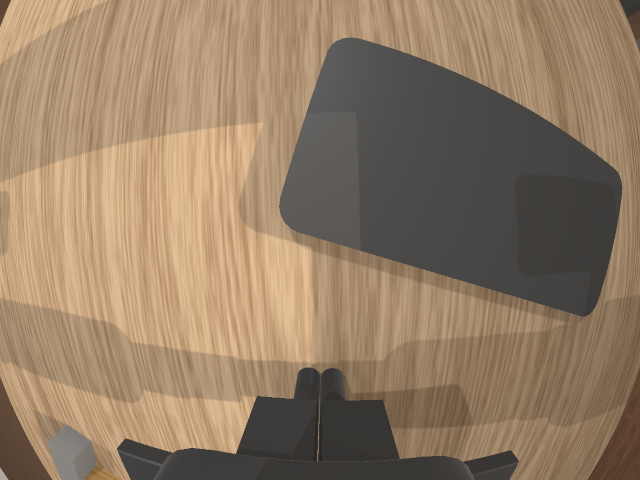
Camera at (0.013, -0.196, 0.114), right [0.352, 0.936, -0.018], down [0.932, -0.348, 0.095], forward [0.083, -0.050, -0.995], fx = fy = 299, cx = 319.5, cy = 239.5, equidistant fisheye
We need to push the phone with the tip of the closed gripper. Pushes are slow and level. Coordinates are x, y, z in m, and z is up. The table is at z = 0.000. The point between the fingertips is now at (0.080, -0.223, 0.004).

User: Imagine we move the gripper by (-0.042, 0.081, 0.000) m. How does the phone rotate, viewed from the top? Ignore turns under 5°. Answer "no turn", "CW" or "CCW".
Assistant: no turn

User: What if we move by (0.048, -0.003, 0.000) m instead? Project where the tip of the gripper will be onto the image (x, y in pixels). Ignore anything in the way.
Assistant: (349, 456)
